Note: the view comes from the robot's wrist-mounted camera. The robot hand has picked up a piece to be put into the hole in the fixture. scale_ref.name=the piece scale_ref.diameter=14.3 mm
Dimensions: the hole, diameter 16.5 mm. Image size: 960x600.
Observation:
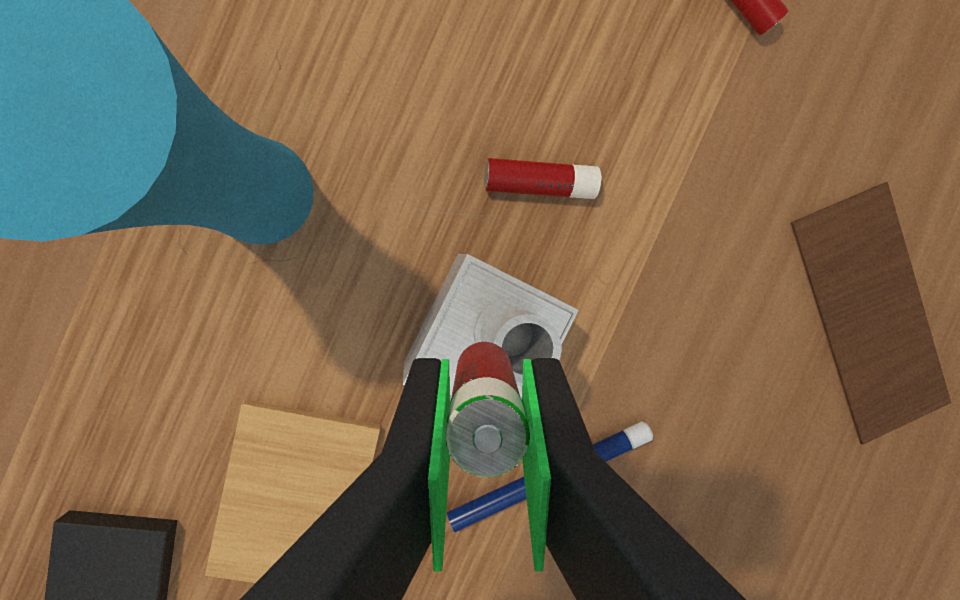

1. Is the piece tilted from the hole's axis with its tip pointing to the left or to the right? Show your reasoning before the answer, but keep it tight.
Tip at (484, 368)
50 mm back along its center line: (487, 437)
If it were straight, that would be at (524, 433)
The difference has a component of 37.0 px to the left
At about 5.88 px/mm, that's 37.0 / 5.88 = 6.3 mm
Its tail end leans asin(6.3 / 50) = 7° that way, so its tip points to the right
Answer: Right
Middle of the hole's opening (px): (527, 349)
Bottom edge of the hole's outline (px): (527, 375)
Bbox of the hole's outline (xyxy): [501, 322, 553, 375]
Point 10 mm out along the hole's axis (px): (535, 355)
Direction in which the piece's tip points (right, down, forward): [0.00, -0.09, 1.00]
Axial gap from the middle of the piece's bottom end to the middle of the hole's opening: 23.9 mm
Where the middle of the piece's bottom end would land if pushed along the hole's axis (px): (473, 351)
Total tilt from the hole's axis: 7°
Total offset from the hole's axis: 17.0 mm
